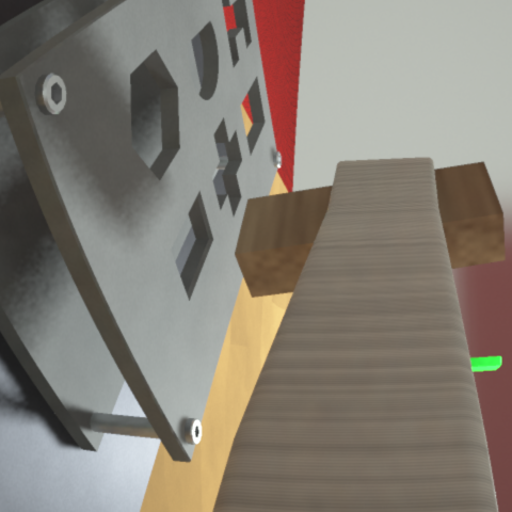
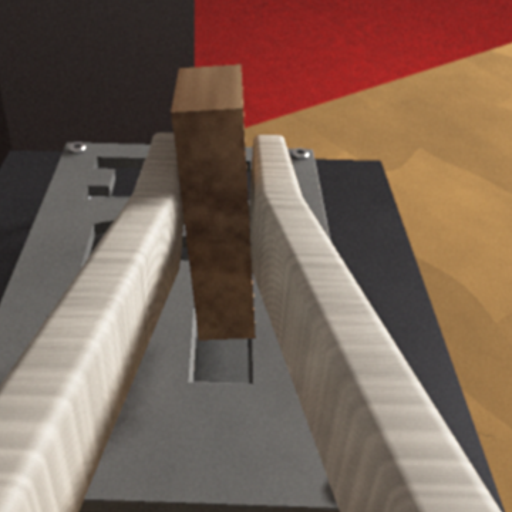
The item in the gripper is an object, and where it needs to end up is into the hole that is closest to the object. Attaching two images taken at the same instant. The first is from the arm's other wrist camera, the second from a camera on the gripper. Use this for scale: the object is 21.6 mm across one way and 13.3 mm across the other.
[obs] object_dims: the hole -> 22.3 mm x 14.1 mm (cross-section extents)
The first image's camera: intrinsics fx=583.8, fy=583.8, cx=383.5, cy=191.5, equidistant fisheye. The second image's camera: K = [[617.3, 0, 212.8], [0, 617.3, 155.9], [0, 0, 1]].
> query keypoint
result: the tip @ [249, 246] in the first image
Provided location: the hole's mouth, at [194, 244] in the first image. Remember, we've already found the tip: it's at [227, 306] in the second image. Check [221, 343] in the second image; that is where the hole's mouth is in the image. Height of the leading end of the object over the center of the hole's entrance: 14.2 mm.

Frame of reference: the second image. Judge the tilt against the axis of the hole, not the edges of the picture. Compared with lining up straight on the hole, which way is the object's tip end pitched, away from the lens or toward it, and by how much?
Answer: Toward the lens, 4°
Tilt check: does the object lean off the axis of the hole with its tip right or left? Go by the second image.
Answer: right
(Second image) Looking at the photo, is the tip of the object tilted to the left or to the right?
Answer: To the right.
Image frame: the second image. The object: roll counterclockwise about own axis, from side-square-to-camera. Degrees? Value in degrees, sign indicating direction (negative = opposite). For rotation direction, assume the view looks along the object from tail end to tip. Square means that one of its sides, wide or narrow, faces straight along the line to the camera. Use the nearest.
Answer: -4
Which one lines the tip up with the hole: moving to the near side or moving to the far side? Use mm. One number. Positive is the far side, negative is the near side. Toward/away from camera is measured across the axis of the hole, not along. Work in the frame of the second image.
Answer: 0
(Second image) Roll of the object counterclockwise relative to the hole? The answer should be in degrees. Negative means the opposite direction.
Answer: 0
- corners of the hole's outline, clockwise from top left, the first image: [199, 194], [212, 238], [189, 296], [173, 250]
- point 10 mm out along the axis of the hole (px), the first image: [232, 243]
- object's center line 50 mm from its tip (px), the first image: [457, 215]
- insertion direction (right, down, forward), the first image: [-1.00, 0.04, 0.05]
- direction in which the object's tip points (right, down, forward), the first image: [-0.99, 0.16, 0.04]
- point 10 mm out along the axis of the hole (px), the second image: [222, 317]
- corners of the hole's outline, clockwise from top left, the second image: [196, 309], [248, 311], [249, 381], [192, 379]
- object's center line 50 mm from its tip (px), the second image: [211, 126]
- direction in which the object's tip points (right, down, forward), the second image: [0.07, 0.87, 0.49]
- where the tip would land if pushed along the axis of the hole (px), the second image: [225, 344]
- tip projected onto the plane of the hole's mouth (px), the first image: [194, 247]
